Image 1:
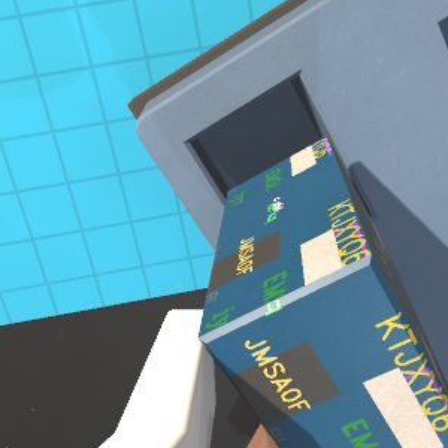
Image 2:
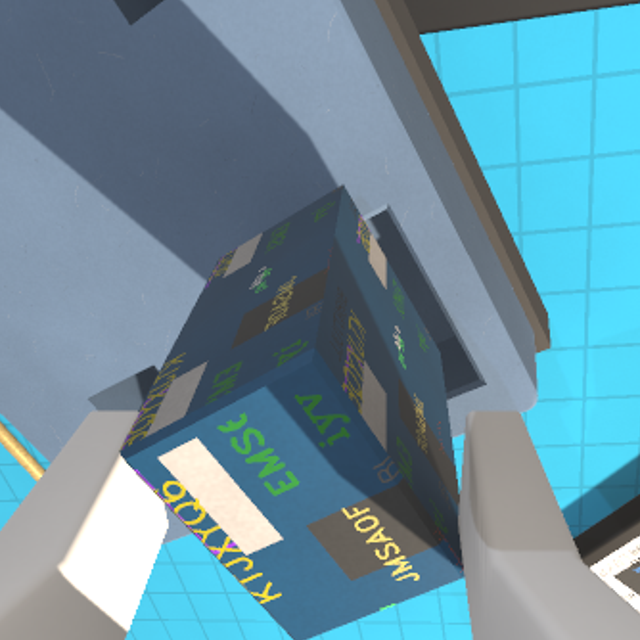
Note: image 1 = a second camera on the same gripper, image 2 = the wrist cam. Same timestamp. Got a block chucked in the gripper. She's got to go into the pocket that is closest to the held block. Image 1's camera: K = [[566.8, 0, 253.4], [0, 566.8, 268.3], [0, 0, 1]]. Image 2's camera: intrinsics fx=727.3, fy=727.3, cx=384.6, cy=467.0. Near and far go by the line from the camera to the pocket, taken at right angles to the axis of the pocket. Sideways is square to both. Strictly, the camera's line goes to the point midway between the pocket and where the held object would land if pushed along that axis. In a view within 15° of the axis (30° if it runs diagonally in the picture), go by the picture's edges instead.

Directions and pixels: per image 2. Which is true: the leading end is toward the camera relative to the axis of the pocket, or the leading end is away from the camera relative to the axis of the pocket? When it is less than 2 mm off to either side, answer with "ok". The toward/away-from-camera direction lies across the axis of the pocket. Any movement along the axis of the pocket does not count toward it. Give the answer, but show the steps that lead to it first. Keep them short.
Image 2: leading end at (334, 305), pocket at (370, 332)
Image 1: leading end at (312, 226), pocket at (285, 181)
Let g be the gap along the axis, d the offset away from image 2's camera, and s the offset to the right in image 2
s ≈ -9.3 mm
In image 2 it looks -3.1 mm out along the axis: 0.5 g + 0.87 d + 0.05 s = -3.1
In image 1 it looks 14.1 mm out along the axis: 0.29 g - 0.62 d - 0.73 s = 14.1
Solving: g = 8.4 mm, d = -7.9 mm
Final answer: Toward
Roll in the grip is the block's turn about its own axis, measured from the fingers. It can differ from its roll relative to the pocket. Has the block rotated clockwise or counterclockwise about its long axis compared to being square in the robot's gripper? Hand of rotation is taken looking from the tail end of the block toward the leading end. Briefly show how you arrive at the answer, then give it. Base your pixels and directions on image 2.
Across its leading end, its midline runs from (280, 334) to (391, 274)
Square in the fingers, that would run from (269, 305) to (399, 305)
So it's rolled about 29° counterclockwise
Final answer: Counterclockwise
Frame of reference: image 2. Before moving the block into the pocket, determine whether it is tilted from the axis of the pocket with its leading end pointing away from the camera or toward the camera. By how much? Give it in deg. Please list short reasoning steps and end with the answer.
If it were straight, the block would be seen about 29° from end-on
It's seen about 23° from end-on
Its tail end leans 29 - 23 = 6° toward the camera, so its leading end points away from the camera
Final answer: Away, 6°
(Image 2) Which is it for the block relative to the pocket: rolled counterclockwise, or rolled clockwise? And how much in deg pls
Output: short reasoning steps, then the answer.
Across its leading end, its midline runs from (280, 334) to (391, 274)
Matched to the pocket, that would run from (280, 334) to (391, 274)
So it's rolled about 0°
Final answer: 0°
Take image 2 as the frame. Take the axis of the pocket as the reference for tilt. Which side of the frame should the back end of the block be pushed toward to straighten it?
Left
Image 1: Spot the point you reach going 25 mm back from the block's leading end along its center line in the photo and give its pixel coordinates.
(320, 268)
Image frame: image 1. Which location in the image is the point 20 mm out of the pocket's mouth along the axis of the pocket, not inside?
(298, 202)
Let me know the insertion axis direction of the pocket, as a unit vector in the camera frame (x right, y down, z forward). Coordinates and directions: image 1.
[-0.10, -0.39, 0.91]
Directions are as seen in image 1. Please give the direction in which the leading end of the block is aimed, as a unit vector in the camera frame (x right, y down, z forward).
[0.03, -0.45, 0.89]
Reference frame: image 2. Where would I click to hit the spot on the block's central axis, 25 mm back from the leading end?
(326, 360)
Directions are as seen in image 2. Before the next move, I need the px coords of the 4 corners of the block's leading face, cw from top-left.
(227, 258), (341, 190), (434, 349), (328, 402)
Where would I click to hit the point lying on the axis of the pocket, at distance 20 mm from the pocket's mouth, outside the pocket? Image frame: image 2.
(356, 379)
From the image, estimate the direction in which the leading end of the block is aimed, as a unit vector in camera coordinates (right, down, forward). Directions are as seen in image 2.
[0.00, -0.58, 0.81]
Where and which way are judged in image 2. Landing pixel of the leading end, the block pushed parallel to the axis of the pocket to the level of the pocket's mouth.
(341, 288)
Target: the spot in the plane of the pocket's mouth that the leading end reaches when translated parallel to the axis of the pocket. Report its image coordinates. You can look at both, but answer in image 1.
(306, 217)
